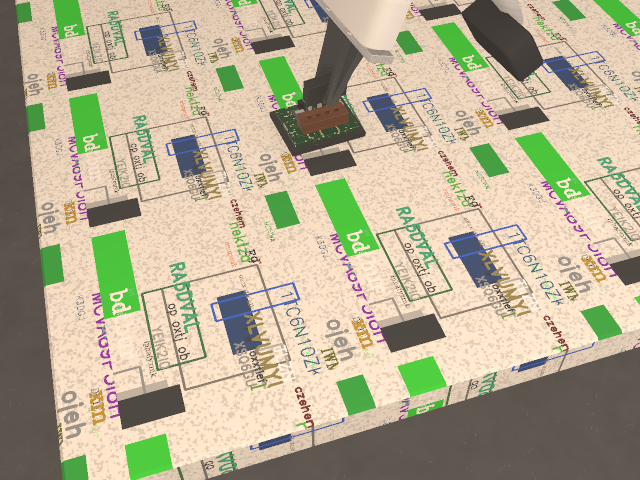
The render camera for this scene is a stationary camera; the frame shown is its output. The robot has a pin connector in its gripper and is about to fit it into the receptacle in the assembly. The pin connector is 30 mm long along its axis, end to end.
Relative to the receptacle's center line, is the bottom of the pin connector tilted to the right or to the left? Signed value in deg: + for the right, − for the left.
-4
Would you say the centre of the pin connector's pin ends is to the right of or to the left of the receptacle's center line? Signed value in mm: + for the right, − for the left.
1
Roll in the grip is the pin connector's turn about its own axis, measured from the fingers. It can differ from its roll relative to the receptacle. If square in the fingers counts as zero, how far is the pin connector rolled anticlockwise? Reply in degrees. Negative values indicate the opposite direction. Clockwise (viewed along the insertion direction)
0
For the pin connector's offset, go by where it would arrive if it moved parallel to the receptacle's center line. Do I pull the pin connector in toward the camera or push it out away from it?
Push it out away from the camera, 15 mm.
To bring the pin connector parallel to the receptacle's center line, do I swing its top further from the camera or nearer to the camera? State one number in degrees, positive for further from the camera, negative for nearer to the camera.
12
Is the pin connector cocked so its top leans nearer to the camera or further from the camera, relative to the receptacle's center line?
Nearer
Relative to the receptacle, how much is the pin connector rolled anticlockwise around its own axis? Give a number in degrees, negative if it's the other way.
3
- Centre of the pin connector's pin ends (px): (323, 104)
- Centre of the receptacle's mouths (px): (322, 113)
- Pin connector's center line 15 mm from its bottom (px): (324, 91)
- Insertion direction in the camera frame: [0.01, 0.66, 0.75]
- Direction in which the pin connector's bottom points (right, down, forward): [-0.06, 0.49, 0.87]
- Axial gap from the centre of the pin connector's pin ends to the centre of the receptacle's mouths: 21 mm
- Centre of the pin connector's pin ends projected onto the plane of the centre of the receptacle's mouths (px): (323, 124)
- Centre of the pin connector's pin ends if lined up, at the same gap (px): (322, 92)
